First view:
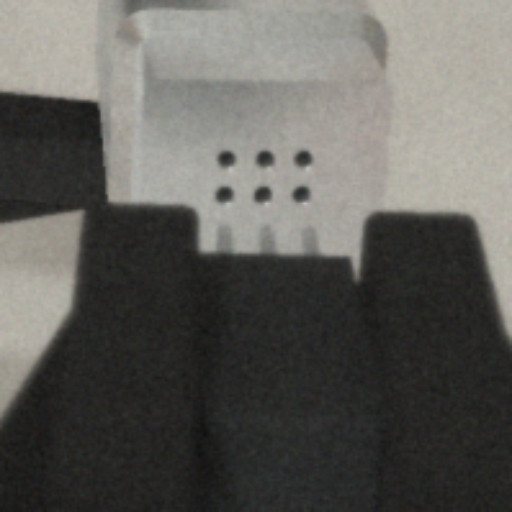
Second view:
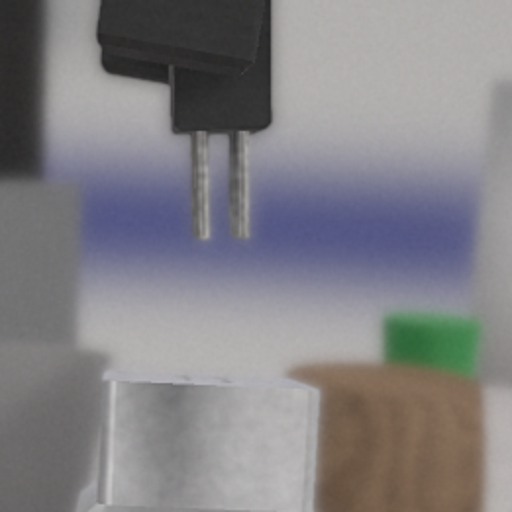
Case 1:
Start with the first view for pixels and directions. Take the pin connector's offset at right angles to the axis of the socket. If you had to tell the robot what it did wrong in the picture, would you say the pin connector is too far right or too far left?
I'd say it's too far left.
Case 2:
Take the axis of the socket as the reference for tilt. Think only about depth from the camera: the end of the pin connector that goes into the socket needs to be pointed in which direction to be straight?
Toward the camera
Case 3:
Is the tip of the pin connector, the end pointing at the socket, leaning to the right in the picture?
Yes
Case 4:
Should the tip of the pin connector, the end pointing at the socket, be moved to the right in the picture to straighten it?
No
